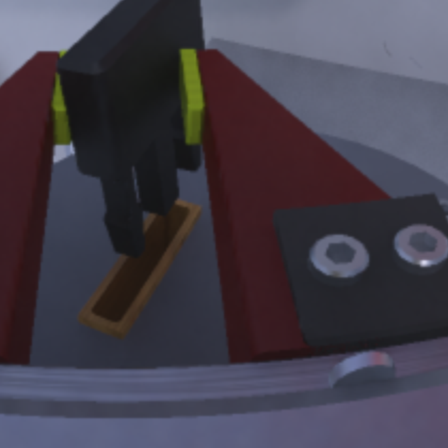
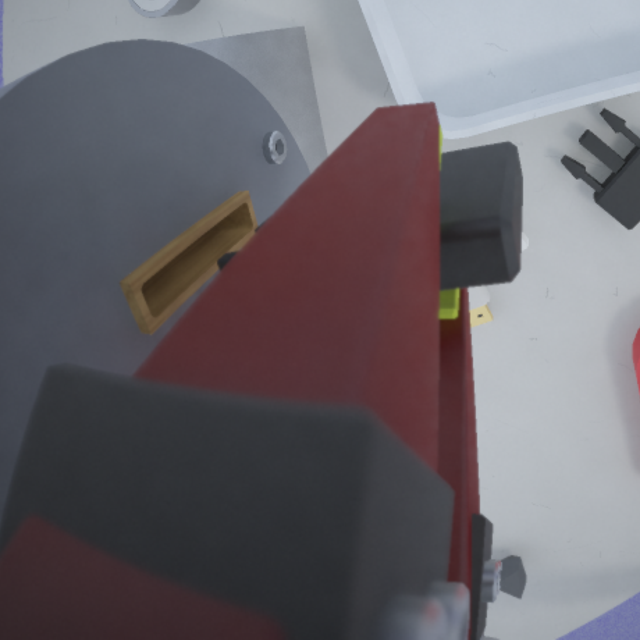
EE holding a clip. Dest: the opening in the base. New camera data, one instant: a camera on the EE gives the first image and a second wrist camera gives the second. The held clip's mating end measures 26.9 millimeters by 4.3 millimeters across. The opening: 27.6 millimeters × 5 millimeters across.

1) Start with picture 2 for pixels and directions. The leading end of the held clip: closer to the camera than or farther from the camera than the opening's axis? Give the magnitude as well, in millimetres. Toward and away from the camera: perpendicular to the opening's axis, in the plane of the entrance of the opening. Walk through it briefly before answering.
Picture 2: leading end at (265, 235), opening at (204, 252)
Picture 1: leading end at (160, 205), opening at (144, 258)
Let g be the gap along the axis, d the offset away from picture 2's camera, and s the offset downward in picture 2
s ≈ -2.4 mm
In picture 2 it looks 9.1 mm out along the axis: 0.77 g + 0.64 d + 0.01 s = 9.1
In picture 1 it looks 2.7 mm across the axis (right is positive): 0.8 d + 0.6 s = 2.7
Solving: g = 7.5 mm, d = 5.2 mm
Final answer: Farther, 5.2 mm
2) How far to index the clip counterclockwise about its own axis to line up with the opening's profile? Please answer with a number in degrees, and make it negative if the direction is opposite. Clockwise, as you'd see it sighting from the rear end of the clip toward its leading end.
+1
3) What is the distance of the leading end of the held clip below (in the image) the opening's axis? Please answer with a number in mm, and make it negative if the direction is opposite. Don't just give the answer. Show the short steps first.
Leading end at (265, 235), opening at (204, 252)
Gap along the axis ≈ 7.6 mm
Pushed straight in, it lands at (225, 236)
Its miss has a component of 15.8 px up in the image
Scale that way ≈ 6.68 px/mm
Offset = 15.8 / 6.68 = 2.4 mm
Final answer: -2.4
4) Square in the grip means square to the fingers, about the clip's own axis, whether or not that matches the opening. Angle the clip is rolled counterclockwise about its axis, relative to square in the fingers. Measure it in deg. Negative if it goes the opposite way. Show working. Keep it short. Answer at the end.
Across its leading end, its midline runs from (260, 222) to (270, 248)
Square in the fingers, that would run from (258, 226) to (273, 244)
So it's rolled about 28° clockwise
Final answer: -28
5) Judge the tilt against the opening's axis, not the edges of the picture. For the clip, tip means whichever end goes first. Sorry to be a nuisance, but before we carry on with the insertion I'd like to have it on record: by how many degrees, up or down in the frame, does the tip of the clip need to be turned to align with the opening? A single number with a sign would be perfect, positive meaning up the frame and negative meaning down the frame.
+6°
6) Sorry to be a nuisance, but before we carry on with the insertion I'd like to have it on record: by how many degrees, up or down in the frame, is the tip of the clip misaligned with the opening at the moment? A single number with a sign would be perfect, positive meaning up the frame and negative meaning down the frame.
-6°
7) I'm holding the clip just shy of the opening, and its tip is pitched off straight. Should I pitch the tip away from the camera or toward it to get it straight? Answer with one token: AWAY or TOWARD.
TOWARD
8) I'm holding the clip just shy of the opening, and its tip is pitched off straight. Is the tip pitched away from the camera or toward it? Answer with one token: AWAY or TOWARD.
AWAY
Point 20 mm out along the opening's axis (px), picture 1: (143, 171)
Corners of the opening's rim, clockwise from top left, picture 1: (166, 200), (192, 208), (118, 323), (89, 312)
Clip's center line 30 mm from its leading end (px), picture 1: (138, 48)
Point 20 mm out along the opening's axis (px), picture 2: (326, 251)
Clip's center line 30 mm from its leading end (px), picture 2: (466, 204)
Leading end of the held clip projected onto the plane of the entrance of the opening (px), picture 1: (160, 235)
